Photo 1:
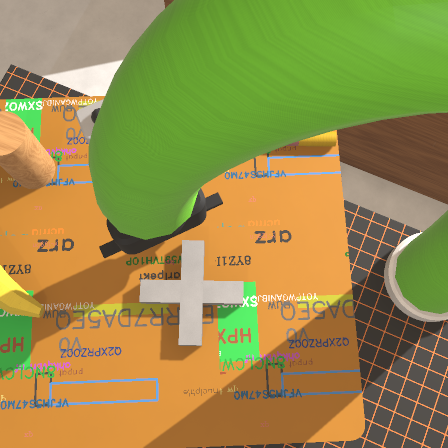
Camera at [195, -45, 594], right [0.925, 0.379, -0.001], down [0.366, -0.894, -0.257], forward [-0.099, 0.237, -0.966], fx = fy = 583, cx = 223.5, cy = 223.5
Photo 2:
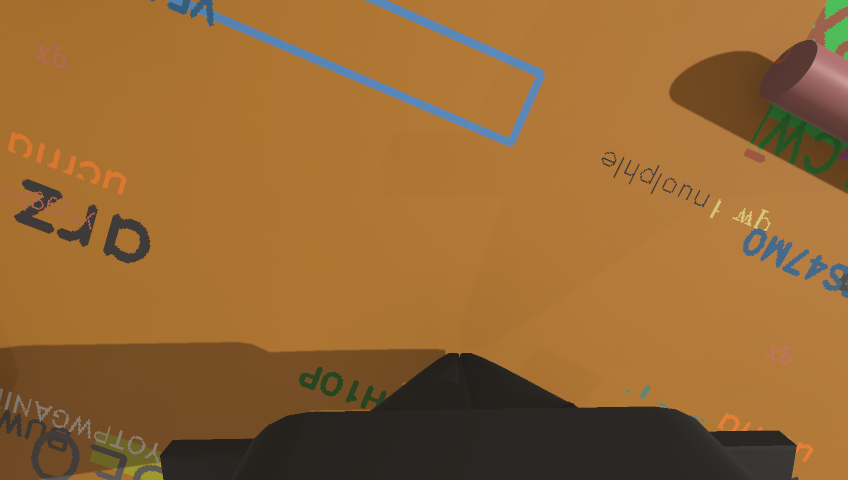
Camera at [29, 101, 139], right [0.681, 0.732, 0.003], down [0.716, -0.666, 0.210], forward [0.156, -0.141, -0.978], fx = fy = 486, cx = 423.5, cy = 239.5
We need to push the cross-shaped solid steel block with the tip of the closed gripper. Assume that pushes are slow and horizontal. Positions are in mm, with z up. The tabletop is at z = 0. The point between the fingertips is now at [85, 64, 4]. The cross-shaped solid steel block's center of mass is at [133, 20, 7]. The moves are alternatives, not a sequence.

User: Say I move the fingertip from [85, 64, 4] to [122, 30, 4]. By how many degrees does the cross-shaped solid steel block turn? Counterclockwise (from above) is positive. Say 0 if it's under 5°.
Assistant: -11

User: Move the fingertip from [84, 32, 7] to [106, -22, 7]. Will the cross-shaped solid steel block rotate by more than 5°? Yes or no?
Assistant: Yes

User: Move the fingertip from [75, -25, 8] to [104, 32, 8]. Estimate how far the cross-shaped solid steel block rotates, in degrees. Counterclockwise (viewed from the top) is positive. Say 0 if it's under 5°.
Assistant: -30

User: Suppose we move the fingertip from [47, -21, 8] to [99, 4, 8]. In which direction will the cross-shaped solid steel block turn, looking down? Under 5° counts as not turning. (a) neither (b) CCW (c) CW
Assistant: a

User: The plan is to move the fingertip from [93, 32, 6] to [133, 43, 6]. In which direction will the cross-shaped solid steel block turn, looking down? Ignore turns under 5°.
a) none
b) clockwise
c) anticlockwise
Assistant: b

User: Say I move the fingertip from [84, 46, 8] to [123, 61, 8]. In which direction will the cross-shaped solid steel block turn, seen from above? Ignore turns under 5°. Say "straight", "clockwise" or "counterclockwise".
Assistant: clockwise

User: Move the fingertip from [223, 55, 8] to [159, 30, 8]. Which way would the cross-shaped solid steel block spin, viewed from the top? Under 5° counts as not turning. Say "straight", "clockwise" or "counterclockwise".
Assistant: straight

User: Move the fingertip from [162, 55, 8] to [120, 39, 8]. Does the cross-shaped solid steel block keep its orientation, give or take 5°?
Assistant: No

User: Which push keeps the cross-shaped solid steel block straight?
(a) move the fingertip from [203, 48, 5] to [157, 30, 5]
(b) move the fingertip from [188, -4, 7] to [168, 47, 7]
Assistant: (a)

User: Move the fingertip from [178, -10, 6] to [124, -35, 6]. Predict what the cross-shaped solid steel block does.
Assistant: It slides, and turns clockwise by about 35° (seen from above).

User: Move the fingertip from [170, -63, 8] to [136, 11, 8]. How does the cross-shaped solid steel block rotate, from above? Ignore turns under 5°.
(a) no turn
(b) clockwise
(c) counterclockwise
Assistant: a

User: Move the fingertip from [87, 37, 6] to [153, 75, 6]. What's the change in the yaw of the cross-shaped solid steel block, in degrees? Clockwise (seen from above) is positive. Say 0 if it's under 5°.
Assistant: 45
